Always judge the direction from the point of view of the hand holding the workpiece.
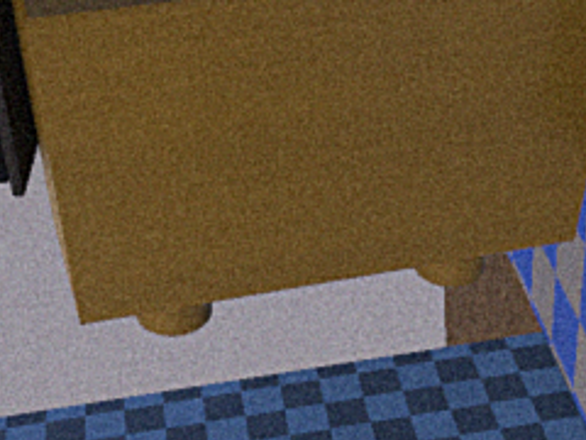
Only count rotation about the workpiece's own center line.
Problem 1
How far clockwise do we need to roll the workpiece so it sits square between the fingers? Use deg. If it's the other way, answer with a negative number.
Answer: +16
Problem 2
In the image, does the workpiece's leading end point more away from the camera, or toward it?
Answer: away
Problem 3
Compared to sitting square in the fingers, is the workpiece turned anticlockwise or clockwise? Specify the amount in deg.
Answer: anticlockwise, 16°
